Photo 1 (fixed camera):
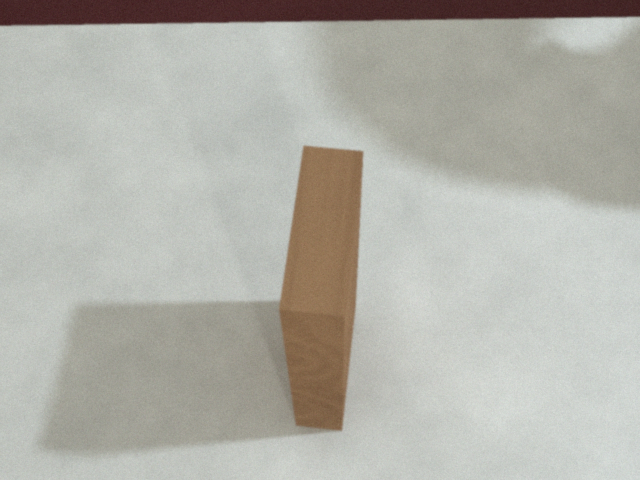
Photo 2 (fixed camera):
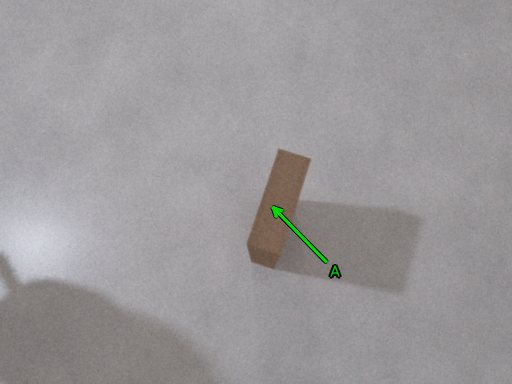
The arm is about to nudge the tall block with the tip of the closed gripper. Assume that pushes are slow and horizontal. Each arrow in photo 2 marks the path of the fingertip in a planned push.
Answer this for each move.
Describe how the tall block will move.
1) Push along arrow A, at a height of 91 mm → It starts to tip over.
